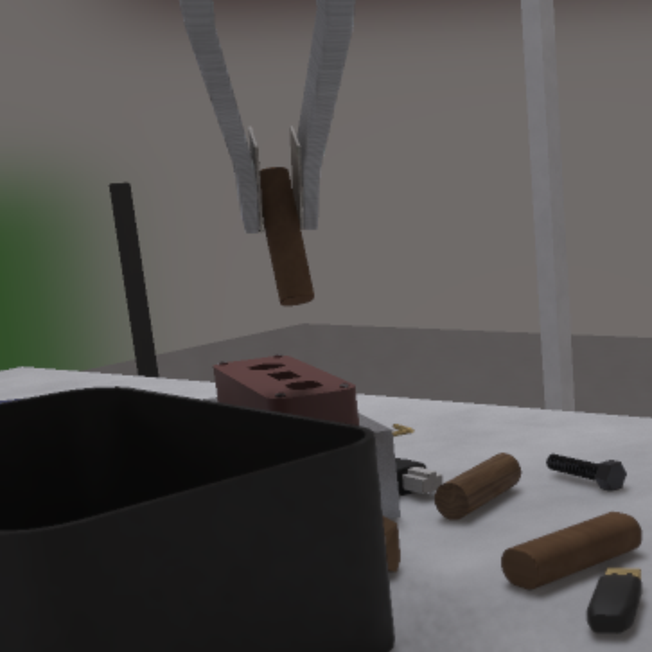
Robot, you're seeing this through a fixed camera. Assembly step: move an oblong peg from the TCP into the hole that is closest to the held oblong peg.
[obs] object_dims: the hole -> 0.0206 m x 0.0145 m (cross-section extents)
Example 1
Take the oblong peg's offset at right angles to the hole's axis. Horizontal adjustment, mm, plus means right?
-1.4 mm

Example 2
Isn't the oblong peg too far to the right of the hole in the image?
Yes

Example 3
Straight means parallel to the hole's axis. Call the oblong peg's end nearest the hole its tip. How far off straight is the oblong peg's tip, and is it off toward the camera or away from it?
17°, toward the camera

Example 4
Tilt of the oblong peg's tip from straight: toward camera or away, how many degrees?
Toward, 17°

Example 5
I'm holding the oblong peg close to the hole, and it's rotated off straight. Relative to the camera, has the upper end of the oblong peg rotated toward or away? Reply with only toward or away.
away

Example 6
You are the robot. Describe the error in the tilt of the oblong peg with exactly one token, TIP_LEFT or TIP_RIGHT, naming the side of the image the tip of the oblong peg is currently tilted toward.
TIP_RIGHT
